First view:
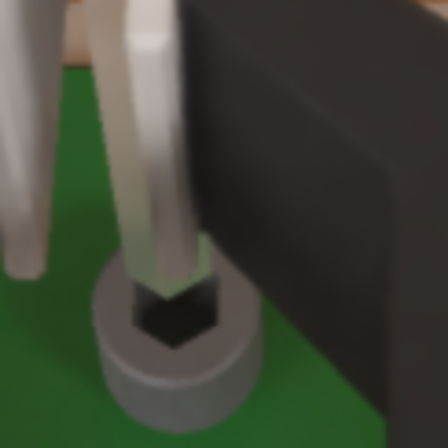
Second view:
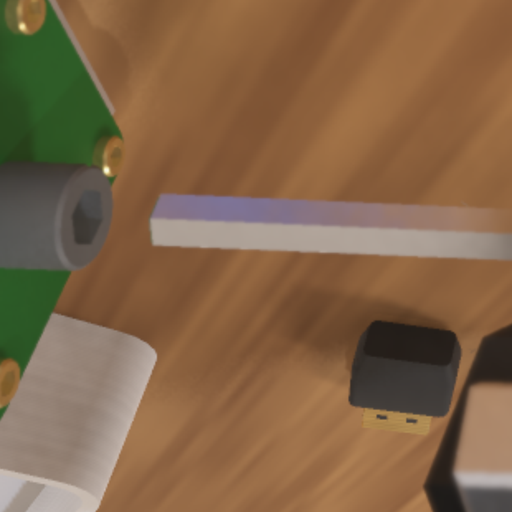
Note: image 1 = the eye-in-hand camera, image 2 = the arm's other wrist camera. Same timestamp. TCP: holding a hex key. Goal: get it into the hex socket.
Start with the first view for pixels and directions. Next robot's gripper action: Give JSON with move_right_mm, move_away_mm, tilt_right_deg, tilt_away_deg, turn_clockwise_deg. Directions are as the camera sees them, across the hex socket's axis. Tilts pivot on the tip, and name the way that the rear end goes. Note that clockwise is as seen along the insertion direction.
{"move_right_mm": 0.0, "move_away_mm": 0.0, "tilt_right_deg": 0, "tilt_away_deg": 0, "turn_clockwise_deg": 0}

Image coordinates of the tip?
(170, 253)

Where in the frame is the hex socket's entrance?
(176, 300)

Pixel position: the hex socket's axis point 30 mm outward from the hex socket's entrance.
(149, 92)

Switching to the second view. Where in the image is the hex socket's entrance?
(87, 217)

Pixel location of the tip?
(160, 219)

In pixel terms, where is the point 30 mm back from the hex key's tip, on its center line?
(446, 232)

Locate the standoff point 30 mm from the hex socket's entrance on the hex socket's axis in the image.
(376, 229)

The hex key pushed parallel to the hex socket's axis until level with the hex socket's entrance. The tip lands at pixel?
(87, 216)

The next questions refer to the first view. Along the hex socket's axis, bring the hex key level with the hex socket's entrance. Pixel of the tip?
(176, 299)
